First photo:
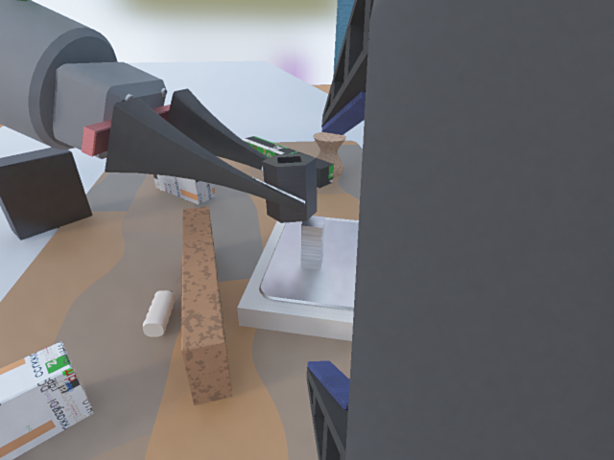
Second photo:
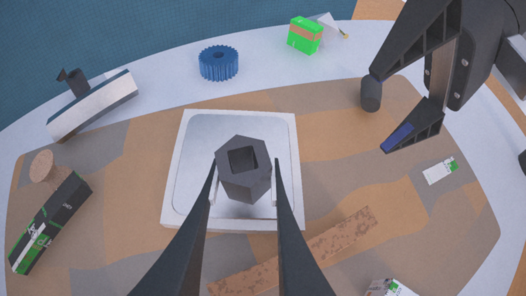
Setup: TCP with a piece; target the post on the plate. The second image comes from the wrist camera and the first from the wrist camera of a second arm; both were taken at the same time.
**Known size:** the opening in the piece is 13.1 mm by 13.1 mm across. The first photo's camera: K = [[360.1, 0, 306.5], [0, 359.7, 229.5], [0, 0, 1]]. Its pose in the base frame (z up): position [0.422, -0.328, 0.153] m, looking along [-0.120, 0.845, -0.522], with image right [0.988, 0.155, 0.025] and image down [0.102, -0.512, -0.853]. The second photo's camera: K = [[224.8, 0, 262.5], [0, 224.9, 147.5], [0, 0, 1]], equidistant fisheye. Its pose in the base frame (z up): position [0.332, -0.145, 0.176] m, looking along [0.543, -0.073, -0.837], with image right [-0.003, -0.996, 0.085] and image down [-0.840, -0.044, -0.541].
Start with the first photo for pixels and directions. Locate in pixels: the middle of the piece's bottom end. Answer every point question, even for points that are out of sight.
(292, 213)
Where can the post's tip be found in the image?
(313, 221)
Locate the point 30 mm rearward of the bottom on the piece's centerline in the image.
(289, 163)
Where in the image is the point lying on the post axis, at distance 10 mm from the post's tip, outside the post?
(314, 206)
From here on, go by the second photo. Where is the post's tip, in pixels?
(248, 166)
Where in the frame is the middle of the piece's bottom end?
(246, 182)
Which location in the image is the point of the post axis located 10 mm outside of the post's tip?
(249, 158)
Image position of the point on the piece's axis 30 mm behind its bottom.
(242, 161)
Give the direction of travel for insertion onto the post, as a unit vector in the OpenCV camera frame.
[-0.08, 0.54, 0.84]
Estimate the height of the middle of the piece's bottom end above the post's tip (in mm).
3.4 mm
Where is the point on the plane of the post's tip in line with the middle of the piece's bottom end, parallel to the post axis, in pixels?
(246, 184)
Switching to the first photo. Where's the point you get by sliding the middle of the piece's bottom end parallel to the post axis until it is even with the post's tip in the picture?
(292, 218)
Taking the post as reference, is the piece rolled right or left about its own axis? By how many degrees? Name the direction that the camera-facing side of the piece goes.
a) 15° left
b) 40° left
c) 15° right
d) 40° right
c
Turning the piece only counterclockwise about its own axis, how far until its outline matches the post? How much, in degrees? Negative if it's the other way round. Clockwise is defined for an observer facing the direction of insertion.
-15
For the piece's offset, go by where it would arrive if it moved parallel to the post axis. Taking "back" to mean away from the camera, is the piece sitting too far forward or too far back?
too far back
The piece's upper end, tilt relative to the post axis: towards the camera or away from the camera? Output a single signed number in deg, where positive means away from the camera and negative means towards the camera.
5
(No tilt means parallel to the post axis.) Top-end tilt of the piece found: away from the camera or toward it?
The top end is tilted 5° away from the camera.
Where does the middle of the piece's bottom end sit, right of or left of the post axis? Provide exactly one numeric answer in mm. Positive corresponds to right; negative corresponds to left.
-12.6
